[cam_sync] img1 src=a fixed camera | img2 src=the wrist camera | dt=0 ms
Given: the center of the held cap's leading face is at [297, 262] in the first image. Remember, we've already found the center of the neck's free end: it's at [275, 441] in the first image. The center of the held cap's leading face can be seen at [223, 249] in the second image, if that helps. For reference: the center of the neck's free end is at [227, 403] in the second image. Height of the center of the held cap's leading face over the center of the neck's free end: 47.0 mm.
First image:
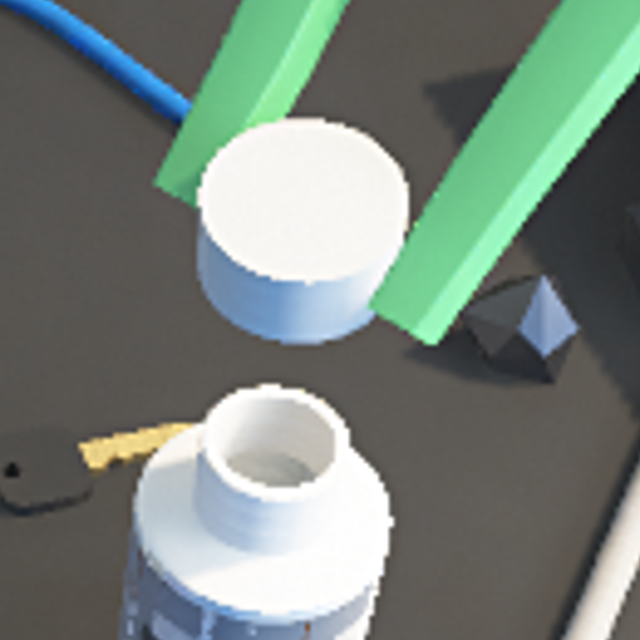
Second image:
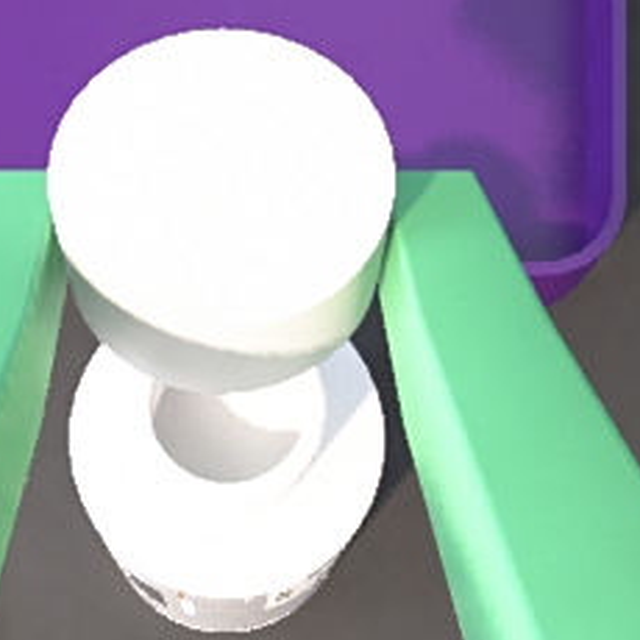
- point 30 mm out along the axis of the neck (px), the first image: [298, 319]
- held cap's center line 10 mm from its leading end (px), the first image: [301, 221]
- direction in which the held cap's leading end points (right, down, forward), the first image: [0.06, 0.52, 0.85]
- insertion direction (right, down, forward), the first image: [-0.02, 0.62, 0.78]
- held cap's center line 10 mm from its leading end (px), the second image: [222, 199]
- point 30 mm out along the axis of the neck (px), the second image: [228, 342]
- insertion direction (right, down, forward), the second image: [0.00, 0.36, 0.93]
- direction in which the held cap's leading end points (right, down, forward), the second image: [0.01, 0.49, 0.87]
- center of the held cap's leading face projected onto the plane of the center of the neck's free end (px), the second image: [223, 366]
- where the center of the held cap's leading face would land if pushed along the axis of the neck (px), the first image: [261, 459]

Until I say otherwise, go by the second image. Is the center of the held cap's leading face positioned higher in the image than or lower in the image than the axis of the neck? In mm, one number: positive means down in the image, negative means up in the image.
-4.9

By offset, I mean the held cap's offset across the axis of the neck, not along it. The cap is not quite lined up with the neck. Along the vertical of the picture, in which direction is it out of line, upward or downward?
Upward

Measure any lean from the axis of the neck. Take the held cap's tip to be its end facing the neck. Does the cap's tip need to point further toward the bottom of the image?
No

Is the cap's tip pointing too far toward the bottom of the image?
Yes

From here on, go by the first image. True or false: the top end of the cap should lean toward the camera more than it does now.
False

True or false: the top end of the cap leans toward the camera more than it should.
True
